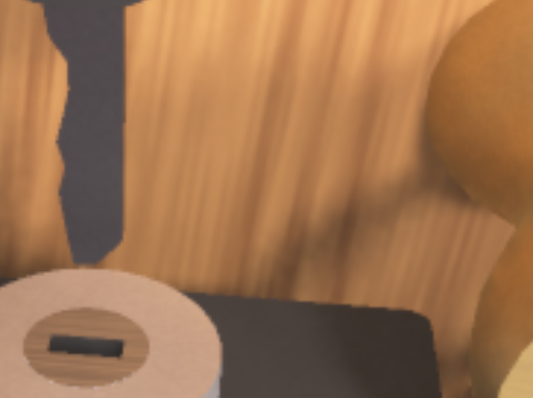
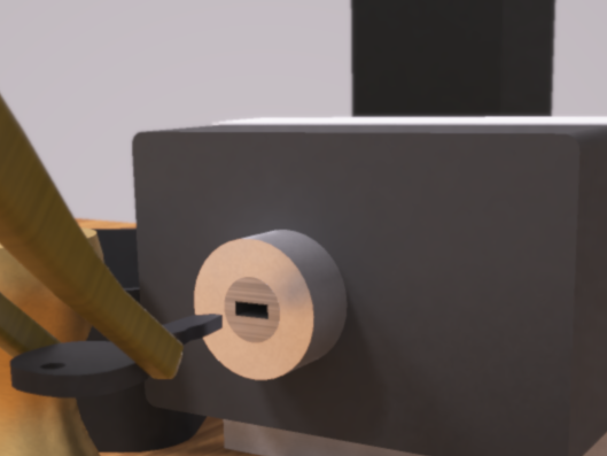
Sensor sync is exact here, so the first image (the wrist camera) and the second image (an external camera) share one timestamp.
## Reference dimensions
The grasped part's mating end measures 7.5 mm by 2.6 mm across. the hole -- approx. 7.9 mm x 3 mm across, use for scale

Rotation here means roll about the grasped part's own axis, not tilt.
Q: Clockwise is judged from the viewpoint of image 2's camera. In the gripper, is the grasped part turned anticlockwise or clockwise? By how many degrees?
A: 8° clockwise
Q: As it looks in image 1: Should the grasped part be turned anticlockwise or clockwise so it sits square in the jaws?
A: Anticlockwise
